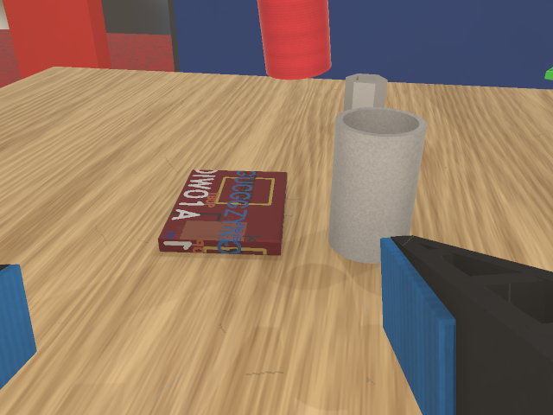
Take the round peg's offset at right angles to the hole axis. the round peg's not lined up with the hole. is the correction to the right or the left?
to the right
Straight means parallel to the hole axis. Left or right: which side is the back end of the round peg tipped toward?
Left
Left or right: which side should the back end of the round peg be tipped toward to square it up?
Right
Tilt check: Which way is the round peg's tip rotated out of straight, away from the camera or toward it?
The tip is rotated 6° away from the camera.
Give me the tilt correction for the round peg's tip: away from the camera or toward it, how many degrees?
Toward the camera, 6°
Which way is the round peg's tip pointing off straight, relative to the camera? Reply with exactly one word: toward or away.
away
